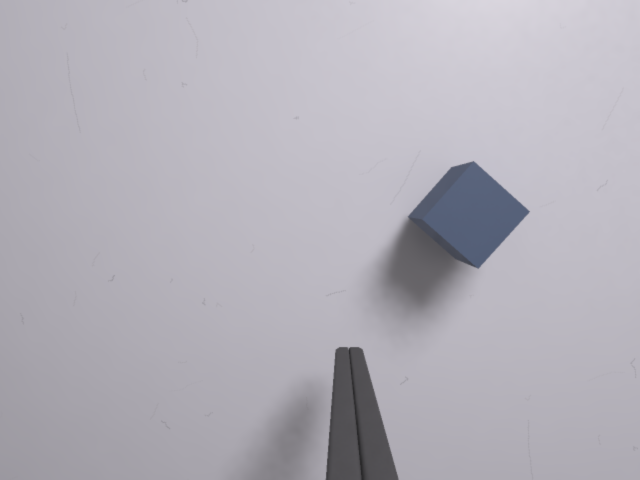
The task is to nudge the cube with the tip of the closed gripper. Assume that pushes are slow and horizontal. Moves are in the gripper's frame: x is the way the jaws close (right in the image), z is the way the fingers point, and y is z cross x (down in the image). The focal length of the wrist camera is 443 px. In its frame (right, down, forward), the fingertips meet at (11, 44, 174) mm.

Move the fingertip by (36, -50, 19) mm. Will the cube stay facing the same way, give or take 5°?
No

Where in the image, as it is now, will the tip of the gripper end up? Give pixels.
(440, 212)

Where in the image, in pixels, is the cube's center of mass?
(463, 214)

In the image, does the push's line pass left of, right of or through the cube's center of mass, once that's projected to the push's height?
Left of it

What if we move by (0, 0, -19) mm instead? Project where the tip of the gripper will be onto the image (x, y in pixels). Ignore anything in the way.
(352, 387)
